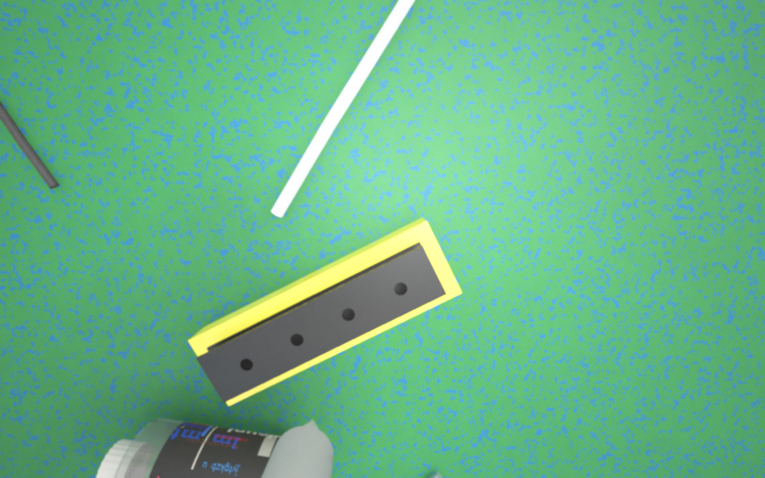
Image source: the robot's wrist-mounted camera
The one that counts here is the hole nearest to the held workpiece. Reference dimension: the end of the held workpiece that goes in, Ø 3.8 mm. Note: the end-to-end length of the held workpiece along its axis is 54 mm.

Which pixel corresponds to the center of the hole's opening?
(348, 314)
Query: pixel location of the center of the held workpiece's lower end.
(312, 420)
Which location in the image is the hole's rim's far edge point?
(346, 320)
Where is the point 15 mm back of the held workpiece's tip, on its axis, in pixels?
(304, 452)
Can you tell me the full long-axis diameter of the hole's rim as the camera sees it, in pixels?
13
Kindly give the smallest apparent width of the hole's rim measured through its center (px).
12
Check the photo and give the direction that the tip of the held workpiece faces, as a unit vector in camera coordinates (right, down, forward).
[-0.07, 0.05, 1.00]
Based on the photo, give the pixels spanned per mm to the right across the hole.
2.3
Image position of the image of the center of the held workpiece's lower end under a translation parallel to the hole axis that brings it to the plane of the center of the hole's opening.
(342, 313)
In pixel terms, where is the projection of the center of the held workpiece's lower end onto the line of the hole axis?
(324, 422)
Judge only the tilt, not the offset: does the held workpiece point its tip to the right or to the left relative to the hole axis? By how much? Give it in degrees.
0°
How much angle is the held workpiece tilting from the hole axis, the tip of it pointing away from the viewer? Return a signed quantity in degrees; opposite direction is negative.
12
